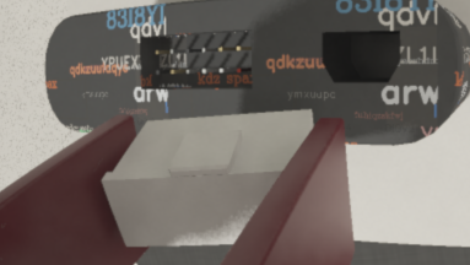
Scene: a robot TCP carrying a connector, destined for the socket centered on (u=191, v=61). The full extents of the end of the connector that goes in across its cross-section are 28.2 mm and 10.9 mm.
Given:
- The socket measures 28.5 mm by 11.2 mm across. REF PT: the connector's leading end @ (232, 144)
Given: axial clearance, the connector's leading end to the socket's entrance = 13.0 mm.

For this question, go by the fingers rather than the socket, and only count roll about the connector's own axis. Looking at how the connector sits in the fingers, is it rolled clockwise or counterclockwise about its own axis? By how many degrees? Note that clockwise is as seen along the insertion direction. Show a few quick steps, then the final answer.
Across its leading end, its midline runs from (155, 149) to (315, 138)
Square in the fingers, that would run from (155, 150) to (315, 137)
So it's rolled about 1° clockwise
Answer: 1 degree clockwise
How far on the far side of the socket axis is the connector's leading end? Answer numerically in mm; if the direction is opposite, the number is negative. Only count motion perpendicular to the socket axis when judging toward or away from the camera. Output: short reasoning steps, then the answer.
Leading end at (232, 144), socket at (191, 61)
Gap along the axis ≈ 13.0 mm
Pushed straight in, it lands at (267, 132)
Its miss has a component of 63.8 px towards the camera
Scale that way ≈ 4.26 px/mm
Offset = 63.8 / 4.26 = 15.0 mm
Answer: -15.0
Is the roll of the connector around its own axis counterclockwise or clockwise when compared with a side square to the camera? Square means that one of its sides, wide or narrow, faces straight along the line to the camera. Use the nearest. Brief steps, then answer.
Across its leading end, its midline runs from (155, 149) to (315, 138)
Square to the camera, that would run from (155, 112) to (309, 173)
So it's rolled about 28° counterclockwise
Answer: counterclockwise
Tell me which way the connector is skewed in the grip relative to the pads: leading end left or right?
left
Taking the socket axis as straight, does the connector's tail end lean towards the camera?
yes
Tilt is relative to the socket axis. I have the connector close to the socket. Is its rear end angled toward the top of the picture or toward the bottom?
Bottom
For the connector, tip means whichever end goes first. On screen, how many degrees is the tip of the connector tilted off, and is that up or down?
21°, up
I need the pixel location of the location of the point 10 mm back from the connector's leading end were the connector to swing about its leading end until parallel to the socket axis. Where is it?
(198, 156)
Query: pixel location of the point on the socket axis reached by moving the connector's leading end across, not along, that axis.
(150, 63)
